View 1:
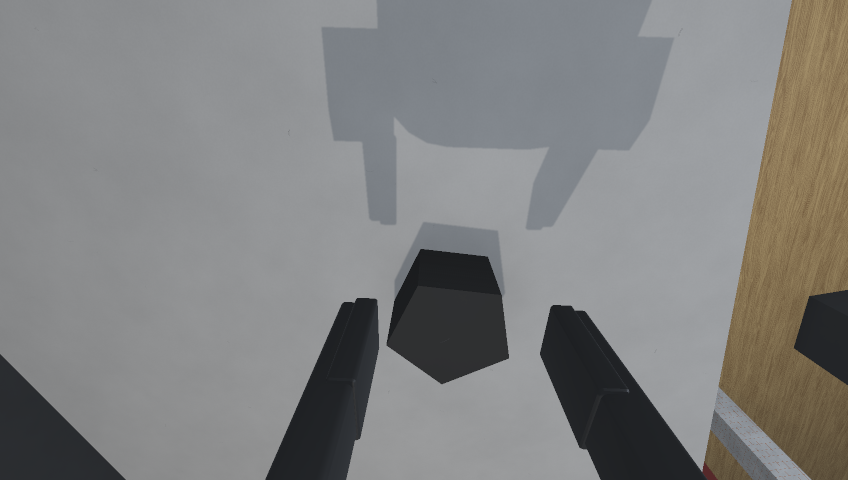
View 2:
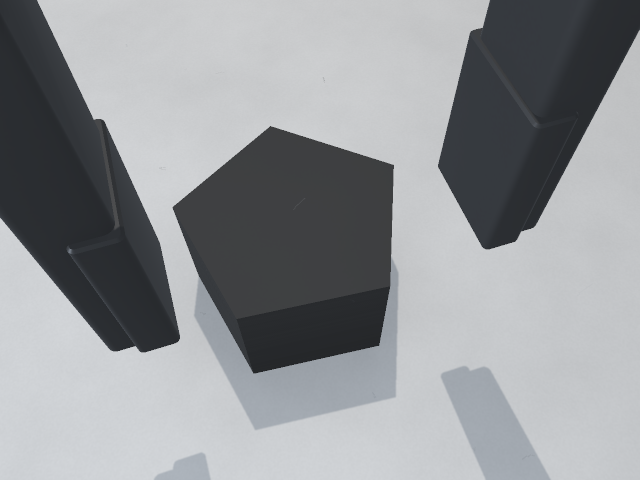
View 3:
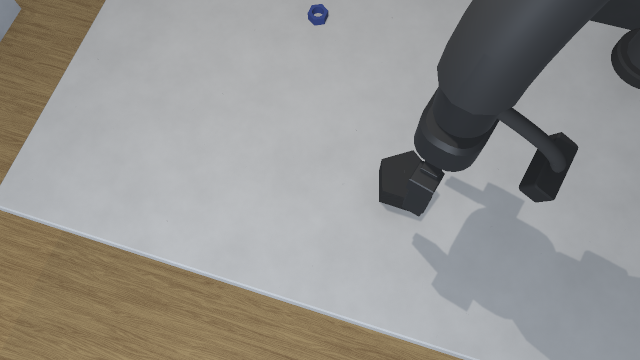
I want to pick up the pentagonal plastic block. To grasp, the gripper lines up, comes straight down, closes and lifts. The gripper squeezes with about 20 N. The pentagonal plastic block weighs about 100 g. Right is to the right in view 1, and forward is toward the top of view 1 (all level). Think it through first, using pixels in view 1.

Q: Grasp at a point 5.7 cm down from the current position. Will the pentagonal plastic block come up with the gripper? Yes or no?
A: Open fingertips: (393, 258) and (511, 262)
Their height above the table: 1.1 cm
Way in: clear.
The fingers overlap it by 2.9 cm from their tips.
Width at the pads: 4.7 cm
Once gripped, the pads press on it about 20° from head-on.
Weight: about 100 g
Center of mass: (449, 311), 2.5 cm horizontally from the middle of where it's gripped
The pads can hold that.
Answer: Yes
